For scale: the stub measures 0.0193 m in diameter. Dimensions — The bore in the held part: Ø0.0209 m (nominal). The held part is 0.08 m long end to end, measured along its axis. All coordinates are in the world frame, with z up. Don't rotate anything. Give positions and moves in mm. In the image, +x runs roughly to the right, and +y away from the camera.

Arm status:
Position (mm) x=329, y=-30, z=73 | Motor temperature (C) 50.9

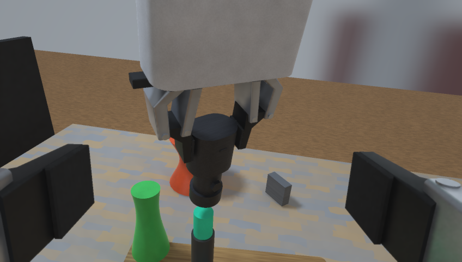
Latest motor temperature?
50.9 C
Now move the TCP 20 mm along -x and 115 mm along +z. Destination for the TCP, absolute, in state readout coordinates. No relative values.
x=309, y=-30, z=188
